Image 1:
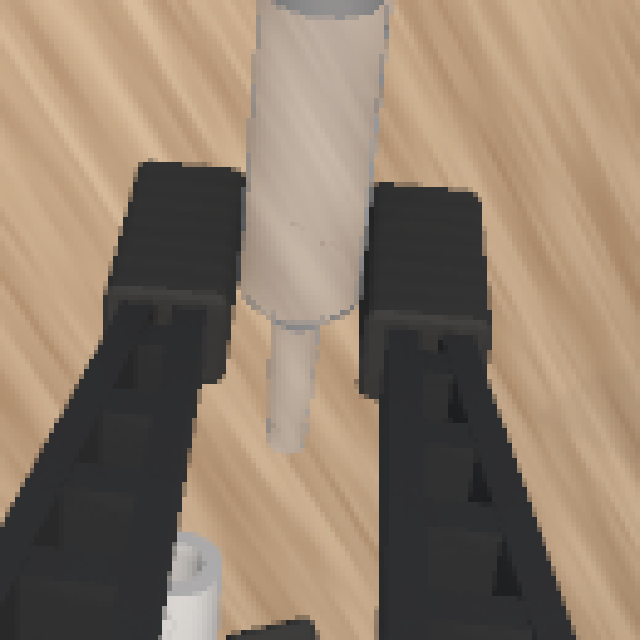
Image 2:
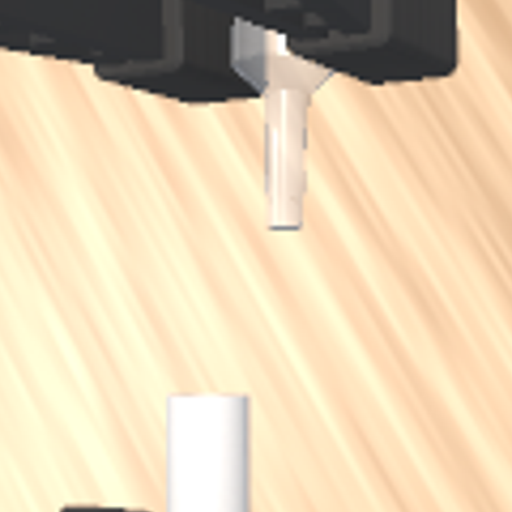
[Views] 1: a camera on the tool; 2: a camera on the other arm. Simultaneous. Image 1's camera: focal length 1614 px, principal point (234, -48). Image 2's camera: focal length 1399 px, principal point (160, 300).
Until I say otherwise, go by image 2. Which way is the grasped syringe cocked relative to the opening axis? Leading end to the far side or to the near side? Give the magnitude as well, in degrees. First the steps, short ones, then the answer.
If it were straight, the grasped syringe would be seen about 96° from end-on
It's seen about 98° from end-on
Its back end leans 98 - 96 = 2° to the far side, so its leading end points to the near side
So: Near side, 2 degrees
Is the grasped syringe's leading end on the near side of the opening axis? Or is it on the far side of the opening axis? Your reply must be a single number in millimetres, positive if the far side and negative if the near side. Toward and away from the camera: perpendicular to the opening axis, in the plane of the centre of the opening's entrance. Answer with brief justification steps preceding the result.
Image 2: leading end at (284, 227), opening at (207, 395)
Image 1: leading end at (285, 441), opening at (178, 562)
Let g be the gap along the axis, d the offset away from image 2's camera, and s the offset to the right in image 2
s ≈ 8.0 mm
In image 2 it looks 17.0 mm out along the axis: 1.0 g + 0.02 d = 17.0
In image 1 it looks 11.0 mm out along the axis: 0.72 g + 0.65 d + 0.27 s = 11.0
Solving: g = 17.1 mm, d = -5.3 mm
So: -5.3
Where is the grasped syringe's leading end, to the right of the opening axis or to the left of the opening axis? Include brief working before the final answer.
Leading end at (284, 227), opening at (207, 395)
Gap along the axis ≈ 17.1 mm
Pushed straight in, it lands at (285, 396)
Its miss has a component of 77.7 px right
Scale that way ≈ 9.72 px/mm
Offset = 77.7 / 9.72 = 8.0 mm
So: Right
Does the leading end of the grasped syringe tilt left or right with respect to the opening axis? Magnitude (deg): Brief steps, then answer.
Leading end at (284, 227)
10 mm back along its center line: (285, 130)
If it were straight, that would be at (283, 129)
The difference has a component of 2.2 px right
At about 9.83 px/mm, that's 2.2 / 9.83 = 0.2 mm
Its back end leans asin(0.2 / 10) = 1° that way, so its leading end points left
So: Left, 1 degree
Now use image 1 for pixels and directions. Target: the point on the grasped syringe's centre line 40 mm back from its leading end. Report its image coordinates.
(320, 51)
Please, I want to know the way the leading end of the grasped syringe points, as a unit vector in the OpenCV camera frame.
[-0.06, 0.93, 0.36]
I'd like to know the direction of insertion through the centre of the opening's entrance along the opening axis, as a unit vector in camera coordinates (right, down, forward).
[-0.06, 0.91, 0.40]
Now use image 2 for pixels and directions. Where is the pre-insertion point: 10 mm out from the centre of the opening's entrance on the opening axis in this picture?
(207, 300)
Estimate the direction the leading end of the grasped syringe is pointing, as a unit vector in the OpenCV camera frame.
[-0.02, 1.00, -0.08]
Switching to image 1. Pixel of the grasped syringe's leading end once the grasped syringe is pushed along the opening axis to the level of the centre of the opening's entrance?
(273, 580)
